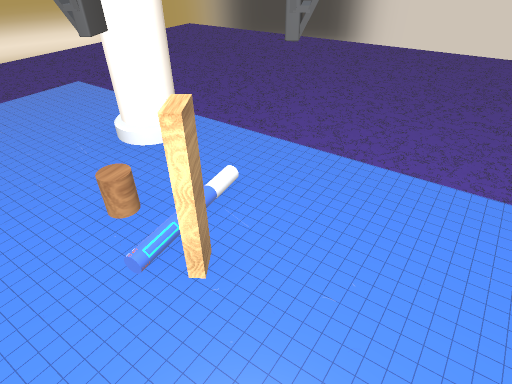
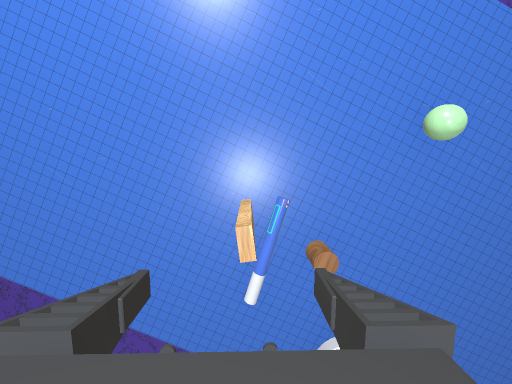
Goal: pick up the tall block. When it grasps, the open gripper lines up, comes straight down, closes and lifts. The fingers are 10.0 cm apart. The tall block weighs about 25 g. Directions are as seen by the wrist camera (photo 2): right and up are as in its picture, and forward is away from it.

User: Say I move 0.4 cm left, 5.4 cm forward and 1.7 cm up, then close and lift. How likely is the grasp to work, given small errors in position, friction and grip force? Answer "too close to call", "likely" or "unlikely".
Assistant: likely
